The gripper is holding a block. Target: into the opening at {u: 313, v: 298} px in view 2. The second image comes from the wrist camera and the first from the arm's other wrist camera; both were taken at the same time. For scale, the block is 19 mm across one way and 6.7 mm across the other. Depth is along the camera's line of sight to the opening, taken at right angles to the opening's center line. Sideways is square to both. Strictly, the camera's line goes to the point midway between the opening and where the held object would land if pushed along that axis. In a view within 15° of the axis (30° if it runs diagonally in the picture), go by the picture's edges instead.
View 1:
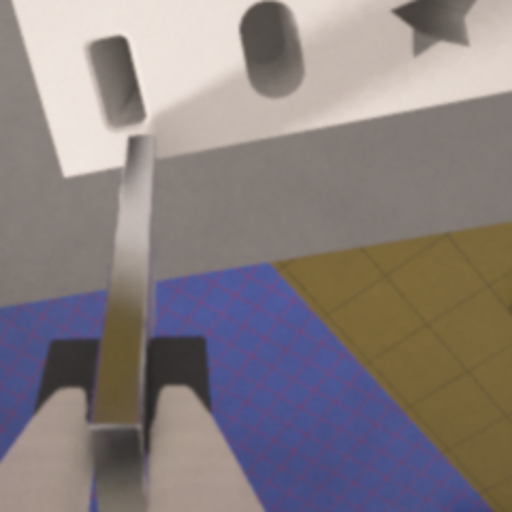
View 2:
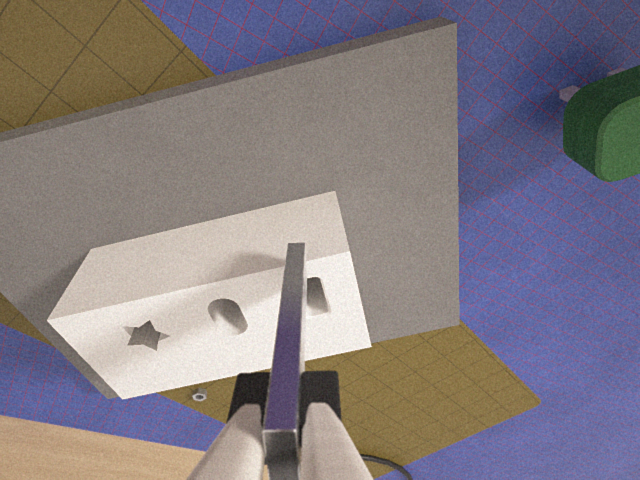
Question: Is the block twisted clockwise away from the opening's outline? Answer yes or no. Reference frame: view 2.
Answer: Yes
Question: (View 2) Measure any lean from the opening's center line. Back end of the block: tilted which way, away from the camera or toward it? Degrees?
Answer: Toward the camera, 10°
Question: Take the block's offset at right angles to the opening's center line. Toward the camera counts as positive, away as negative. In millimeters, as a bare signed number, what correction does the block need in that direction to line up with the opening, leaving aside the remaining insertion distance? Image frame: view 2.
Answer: -21.3
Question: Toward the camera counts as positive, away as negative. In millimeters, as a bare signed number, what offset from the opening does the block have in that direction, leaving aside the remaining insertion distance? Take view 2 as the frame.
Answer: 21.3
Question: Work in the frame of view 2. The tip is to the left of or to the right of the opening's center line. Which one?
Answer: Left
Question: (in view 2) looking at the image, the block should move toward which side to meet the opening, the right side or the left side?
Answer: the right side
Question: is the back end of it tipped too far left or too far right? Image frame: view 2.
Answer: left
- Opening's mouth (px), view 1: (117, 83)
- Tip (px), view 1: (143, 168)
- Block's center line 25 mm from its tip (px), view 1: (138, 227)
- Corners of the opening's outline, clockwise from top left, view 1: (85, 42), (126, 33), (148, 122), (109, 130)
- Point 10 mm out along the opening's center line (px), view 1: (110, 92)
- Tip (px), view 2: (297, 264)
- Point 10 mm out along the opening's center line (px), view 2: (315, 316)
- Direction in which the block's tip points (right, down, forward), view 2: [-0.01, -0.45, 0.89]
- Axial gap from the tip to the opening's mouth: 1.9 mm
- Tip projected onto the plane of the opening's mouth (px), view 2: (297, 261)
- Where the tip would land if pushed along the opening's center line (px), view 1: (144, 165)
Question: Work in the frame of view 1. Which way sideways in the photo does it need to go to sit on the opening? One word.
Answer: left
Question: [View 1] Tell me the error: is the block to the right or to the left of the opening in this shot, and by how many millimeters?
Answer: To the right, 14.8 millimeters
